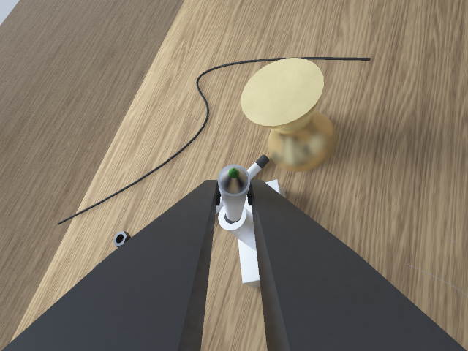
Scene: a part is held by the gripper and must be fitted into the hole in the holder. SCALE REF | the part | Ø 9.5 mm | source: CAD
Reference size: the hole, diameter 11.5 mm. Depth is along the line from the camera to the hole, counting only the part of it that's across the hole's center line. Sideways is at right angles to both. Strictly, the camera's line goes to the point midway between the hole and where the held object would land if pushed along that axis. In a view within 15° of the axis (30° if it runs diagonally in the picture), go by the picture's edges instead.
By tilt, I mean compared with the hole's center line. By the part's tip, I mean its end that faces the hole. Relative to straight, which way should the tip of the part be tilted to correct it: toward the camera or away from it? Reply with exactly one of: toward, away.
toward
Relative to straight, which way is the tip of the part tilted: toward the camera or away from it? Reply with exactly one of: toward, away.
away
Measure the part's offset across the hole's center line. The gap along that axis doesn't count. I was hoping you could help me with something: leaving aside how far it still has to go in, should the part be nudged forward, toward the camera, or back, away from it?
back
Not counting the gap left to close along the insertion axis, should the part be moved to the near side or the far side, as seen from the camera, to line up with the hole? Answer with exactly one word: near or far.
far
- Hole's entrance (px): [232, 215]
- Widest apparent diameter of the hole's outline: 17 px
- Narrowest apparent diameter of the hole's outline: 14 px
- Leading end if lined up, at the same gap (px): [223, 208]
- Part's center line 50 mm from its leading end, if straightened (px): [194, 182]
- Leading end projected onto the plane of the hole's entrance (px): [242, 221]
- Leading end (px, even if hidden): [234, 215]
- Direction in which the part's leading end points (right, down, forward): [0.00, 0.22, 0.98]
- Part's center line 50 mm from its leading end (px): [234, 205]
